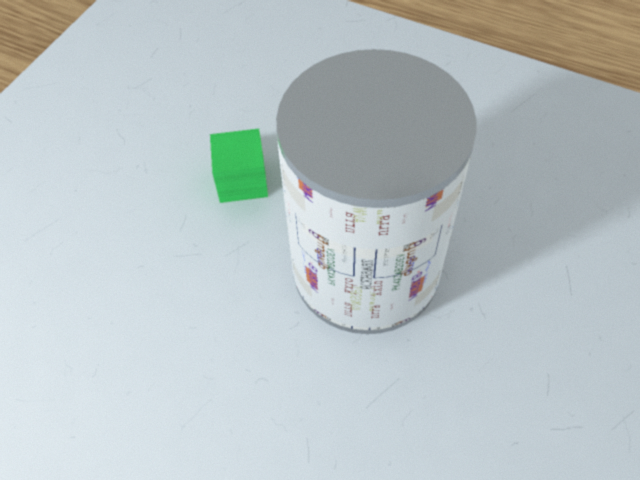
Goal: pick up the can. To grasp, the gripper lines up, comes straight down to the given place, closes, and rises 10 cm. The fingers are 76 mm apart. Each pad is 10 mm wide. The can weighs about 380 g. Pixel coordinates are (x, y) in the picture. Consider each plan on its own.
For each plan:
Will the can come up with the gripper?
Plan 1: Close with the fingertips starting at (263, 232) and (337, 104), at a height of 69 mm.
No
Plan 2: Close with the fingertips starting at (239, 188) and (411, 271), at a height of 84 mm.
No
